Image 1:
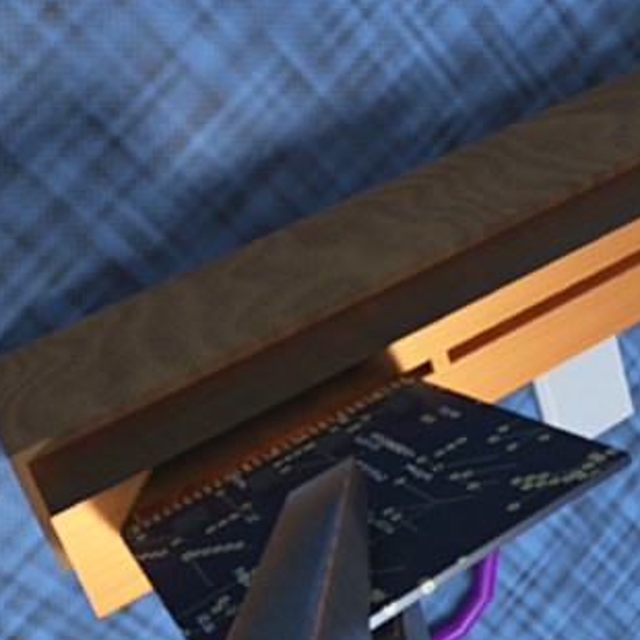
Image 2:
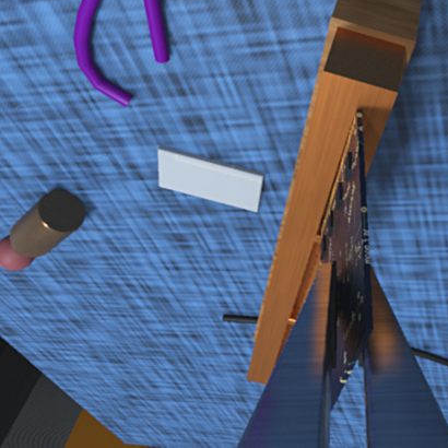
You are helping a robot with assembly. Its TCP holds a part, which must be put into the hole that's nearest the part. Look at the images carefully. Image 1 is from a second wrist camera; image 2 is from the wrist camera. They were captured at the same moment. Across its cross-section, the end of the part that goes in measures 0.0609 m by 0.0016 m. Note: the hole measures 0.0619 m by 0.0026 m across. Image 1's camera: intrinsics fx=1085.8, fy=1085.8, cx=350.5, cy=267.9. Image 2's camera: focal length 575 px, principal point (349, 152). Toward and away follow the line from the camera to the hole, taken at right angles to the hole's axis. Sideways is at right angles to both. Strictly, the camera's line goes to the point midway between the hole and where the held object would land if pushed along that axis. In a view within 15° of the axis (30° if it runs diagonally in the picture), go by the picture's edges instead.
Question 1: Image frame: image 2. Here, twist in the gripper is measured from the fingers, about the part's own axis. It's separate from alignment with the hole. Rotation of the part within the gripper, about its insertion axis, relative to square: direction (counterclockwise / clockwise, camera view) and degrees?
clockwise, 13°
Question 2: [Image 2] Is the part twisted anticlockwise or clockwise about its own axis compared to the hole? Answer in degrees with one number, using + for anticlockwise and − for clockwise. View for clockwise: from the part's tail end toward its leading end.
1
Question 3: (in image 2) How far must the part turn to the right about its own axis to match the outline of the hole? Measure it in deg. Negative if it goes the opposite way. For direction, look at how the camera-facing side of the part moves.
1
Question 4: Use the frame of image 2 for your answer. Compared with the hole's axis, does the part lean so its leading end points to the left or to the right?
Left
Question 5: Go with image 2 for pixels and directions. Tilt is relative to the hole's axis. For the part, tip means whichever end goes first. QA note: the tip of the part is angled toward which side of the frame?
Left
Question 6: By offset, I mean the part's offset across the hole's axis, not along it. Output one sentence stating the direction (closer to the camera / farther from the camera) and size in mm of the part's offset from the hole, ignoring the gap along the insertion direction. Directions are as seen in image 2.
The part is 4.8 mm closer to the camera.
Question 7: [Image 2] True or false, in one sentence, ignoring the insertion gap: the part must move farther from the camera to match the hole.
True, it must move farther from the camera.
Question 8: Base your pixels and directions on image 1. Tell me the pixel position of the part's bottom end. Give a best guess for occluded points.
(271, 453)
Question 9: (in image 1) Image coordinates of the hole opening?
(292, 439)
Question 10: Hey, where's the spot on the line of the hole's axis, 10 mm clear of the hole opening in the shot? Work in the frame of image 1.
(315, 460)
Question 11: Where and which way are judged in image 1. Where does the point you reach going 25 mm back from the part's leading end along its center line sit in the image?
(320, 487)
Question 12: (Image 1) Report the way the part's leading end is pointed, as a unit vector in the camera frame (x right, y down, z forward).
[-0.38, -0.06, 0.92]
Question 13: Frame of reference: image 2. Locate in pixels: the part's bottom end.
(339, 175)
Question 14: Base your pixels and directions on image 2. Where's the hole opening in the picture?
(337, 184)
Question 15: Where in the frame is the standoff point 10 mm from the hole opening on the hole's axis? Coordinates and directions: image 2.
(331, 206)
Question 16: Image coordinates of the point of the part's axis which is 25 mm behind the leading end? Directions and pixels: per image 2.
(340, 238)
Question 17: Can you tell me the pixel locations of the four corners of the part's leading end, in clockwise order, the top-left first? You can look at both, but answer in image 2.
(355, 110), (361, 111), (326, 228), (321, 227)
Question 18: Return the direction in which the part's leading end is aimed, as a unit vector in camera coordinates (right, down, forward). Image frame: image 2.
[-0.02, -0.73, 0.69]
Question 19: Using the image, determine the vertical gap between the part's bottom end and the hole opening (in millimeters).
0.5
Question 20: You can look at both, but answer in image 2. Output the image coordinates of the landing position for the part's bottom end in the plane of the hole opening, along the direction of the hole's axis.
(339, 174)
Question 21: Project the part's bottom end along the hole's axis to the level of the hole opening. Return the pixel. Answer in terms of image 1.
(270, 452)
